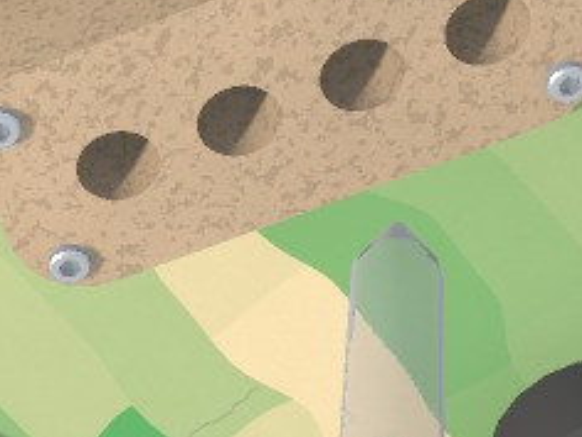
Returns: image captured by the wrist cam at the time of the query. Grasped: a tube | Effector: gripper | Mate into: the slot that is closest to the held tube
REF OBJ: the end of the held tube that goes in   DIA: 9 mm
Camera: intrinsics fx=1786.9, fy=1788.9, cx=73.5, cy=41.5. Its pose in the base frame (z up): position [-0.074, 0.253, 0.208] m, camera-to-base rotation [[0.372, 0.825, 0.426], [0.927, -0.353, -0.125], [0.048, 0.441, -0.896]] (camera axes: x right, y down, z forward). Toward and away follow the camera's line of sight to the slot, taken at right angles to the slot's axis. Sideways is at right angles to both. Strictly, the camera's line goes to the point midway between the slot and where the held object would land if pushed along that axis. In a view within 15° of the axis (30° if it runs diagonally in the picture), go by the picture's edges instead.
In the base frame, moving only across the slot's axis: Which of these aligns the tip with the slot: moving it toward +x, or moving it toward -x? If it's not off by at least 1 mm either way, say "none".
-x

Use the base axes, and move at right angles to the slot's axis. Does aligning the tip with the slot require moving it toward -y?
No

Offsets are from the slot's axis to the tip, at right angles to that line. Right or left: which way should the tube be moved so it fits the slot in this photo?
right

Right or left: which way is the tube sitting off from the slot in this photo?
left

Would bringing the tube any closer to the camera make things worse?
No

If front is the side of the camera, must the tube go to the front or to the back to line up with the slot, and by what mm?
To the front, 1.5 mm.

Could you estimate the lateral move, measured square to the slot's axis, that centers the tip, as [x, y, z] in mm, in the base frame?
[-1.5, 2.6, 0.2]

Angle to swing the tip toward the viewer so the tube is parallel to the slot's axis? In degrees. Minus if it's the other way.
11

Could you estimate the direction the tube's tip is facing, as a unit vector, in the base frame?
[0.06, 0.21, -0.97]

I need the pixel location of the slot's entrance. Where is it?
(362, 75)

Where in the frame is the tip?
(398, 231)

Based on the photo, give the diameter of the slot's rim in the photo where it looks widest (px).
87

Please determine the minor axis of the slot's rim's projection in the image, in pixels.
70

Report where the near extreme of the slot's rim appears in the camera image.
(349, 42)

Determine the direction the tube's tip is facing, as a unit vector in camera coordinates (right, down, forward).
[0.18, -0.46, 0.87]

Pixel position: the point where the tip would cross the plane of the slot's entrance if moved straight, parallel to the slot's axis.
(344, 93)
